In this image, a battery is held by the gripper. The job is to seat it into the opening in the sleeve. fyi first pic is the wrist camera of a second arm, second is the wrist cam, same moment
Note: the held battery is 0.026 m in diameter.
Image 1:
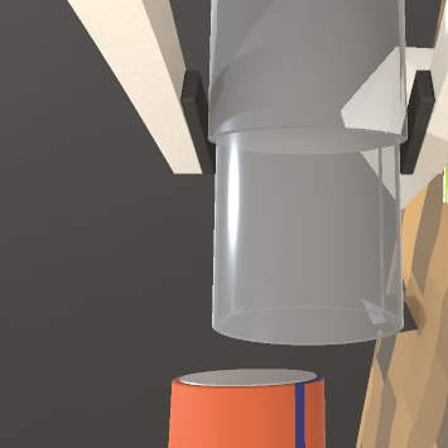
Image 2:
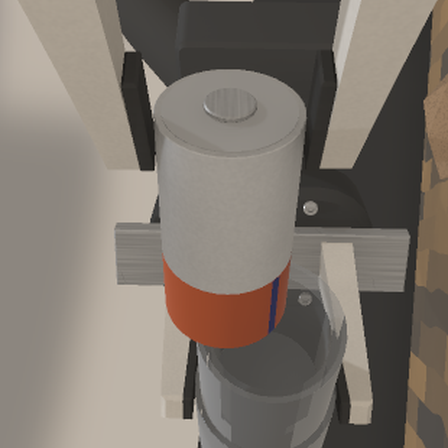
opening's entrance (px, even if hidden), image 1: (307, 322)
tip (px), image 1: (249, 375)
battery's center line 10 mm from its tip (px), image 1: (248, 440)
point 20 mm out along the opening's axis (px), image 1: (307, 441)
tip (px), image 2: (225, 296)
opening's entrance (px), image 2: (271, 325)
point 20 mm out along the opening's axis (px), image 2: (275, 279)
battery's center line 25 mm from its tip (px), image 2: (227, 213)
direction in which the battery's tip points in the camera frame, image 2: [-0.02, 0.80, 0.59]
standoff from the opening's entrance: 9 mm
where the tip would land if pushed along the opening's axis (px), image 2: (225, 315)
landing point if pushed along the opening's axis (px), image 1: (249, 324)
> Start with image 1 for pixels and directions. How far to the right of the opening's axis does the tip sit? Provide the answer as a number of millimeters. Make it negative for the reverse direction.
-10
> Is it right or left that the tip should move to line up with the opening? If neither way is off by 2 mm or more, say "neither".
right
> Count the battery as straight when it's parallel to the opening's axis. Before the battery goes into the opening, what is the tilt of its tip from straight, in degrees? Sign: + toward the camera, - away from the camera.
-10°
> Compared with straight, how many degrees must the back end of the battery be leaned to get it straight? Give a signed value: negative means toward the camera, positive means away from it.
+10°
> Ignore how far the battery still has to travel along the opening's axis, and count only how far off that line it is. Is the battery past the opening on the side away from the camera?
No
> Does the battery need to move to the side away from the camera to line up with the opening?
Yes
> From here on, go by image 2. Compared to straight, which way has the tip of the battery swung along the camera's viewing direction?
Toward the camera
